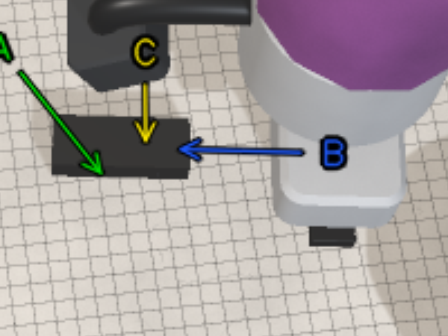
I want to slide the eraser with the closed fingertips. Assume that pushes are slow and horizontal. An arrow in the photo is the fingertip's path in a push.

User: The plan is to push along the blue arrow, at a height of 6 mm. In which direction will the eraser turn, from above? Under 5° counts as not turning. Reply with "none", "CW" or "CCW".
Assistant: none
